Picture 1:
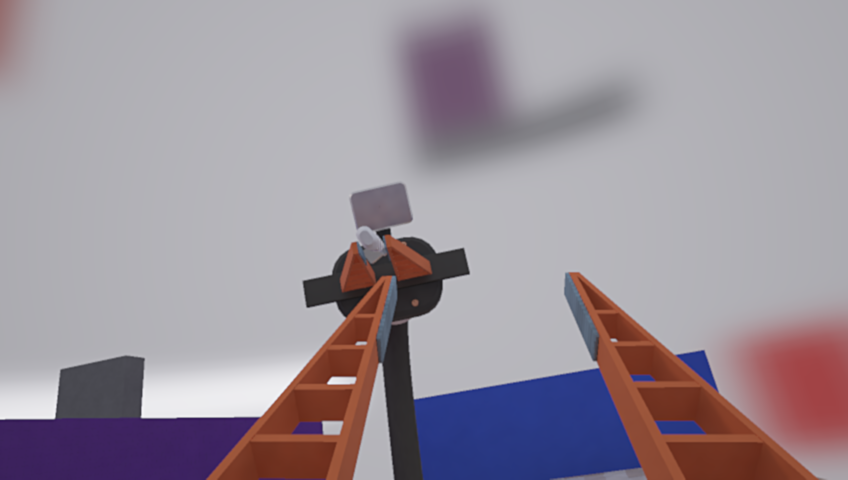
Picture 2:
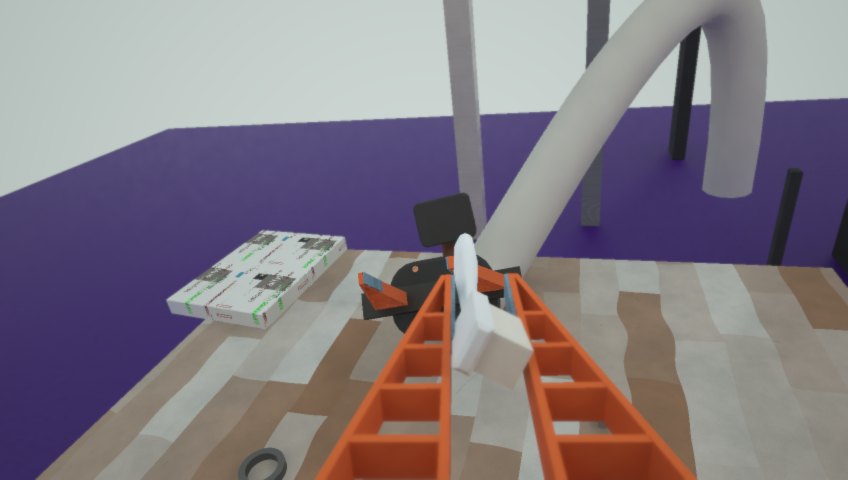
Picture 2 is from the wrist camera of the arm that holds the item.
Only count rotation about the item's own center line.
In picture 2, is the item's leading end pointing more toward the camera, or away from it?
Away
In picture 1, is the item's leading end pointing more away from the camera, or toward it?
Toward
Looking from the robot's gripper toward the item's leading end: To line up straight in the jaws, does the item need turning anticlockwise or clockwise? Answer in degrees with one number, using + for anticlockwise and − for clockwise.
27.6
